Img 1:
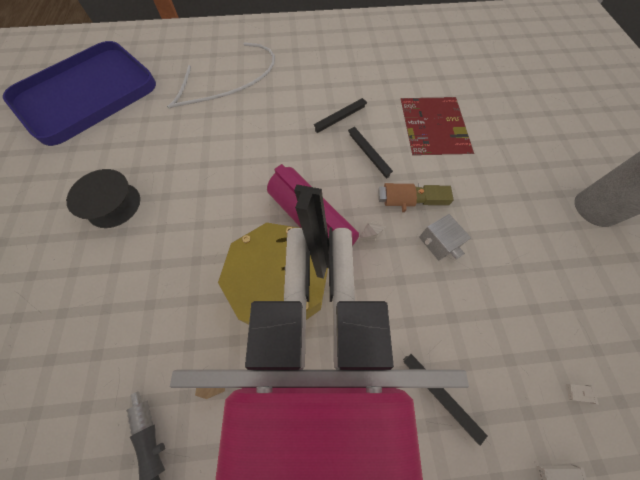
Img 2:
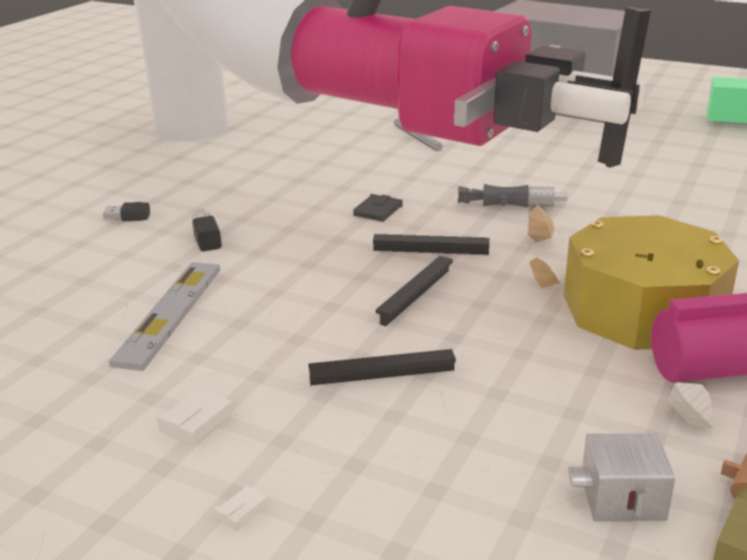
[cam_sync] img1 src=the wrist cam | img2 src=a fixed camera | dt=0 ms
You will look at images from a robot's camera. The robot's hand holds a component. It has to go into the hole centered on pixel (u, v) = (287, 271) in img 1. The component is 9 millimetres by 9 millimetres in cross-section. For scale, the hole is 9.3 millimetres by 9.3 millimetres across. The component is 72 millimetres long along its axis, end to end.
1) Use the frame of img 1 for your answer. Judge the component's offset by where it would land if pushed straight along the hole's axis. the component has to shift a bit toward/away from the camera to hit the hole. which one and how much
away, 21.7 mm

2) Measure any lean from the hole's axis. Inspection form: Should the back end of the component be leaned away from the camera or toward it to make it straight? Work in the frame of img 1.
The back end should be leaned 3° toward the camera.

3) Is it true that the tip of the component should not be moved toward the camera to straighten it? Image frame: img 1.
Yes

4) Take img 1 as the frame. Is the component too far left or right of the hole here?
right

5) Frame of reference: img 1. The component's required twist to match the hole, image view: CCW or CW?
CCW

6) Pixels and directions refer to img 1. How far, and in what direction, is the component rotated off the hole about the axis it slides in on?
28 degrees clockwise

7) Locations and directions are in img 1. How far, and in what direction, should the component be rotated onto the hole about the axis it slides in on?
28 degrees counterclockwise

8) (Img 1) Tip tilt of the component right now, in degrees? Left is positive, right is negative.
-5°

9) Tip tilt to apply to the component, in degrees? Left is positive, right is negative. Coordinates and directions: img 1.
+5°
